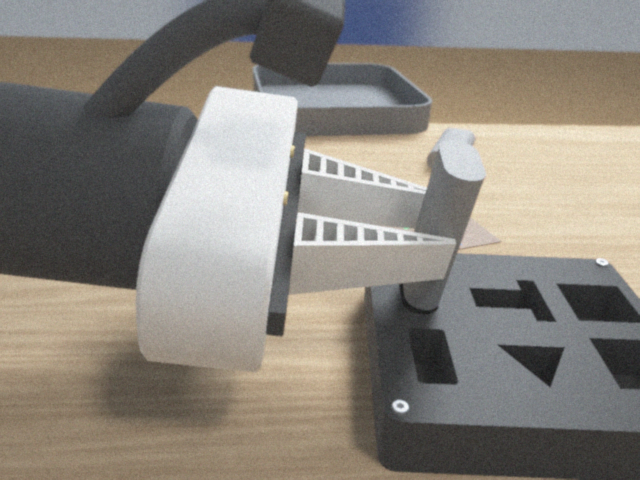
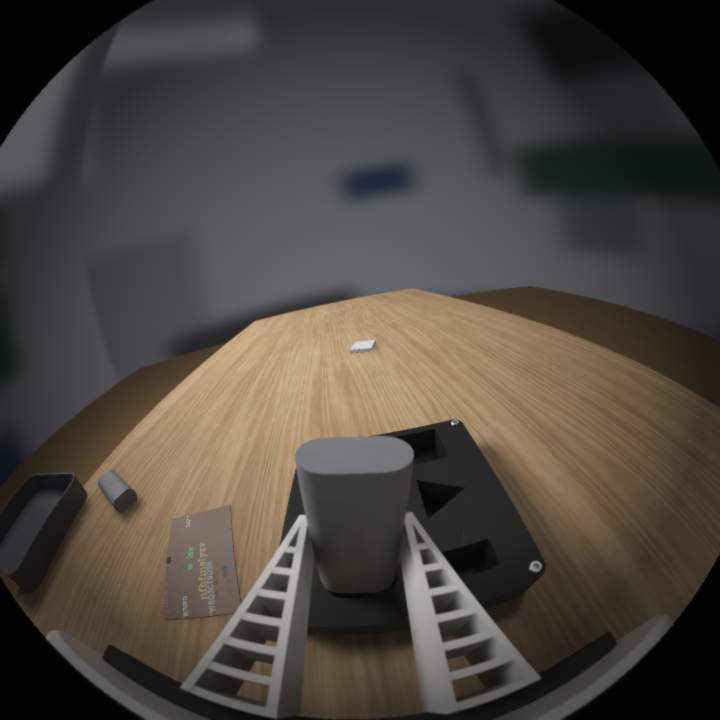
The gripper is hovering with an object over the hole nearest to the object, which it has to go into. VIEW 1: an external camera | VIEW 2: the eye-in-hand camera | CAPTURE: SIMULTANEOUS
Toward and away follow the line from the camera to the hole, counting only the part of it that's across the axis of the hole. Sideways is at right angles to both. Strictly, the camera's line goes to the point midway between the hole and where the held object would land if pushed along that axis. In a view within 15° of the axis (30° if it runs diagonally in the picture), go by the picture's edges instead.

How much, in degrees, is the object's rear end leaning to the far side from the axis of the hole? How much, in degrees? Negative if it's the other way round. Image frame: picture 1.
-8
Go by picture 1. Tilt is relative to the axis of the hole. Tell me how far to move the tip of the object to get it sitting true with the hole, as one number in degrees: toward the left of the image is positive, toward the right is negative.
-7°
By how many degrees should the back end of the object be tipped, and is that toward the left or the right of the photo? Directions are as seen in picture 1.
7°, toward the left.
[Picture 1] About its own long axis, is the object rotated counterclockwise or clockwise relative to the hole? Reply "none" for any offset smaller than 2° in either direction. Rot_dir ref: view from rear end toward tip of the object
none
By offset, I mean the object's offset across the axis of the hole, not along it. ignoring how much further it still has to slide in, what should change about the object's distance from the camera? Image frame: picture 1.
make it closer
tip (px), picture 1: [420, 286]
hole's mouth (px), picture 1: [418, 294]
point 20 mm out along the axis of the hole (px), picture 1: [423, 256]
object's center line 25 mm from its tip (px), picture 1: [434, 242]
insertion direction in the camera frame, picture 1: [-0.04, 0.87, 0.48]
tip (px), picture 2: [357, 577]
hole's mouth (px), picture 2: [361, 581]
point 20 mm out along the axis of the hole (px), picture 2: [352, 563]
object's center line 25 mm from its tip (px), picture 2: [356, 545]
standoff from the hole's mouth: 4 mm
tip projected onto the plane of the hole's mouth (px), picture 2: [359, 580]
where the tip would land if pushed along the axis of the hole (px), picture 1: [419, 293]
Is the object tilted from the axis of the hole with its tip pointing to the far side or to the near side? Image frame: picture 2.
near side
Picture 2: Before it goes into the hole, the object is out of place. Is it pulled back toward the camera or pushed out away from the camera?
Pushed out
